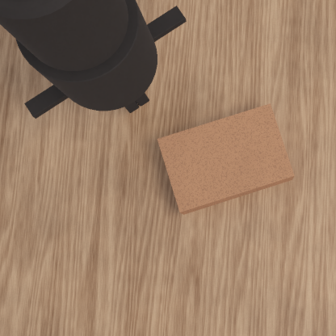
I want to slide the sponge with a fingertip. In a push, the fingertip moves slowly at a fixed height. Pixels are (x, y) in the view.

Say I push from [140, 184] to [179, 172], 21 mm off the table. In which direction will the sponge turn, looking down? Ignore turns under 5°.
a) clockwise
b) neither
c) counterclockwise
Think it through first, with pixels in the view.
In the view, it goes mostly right.
The center of mass is at [226, 159].
The push's line passes through the center of mass.
Pushing right, through the center of mass, slides it with almost no turn.
Answer: b
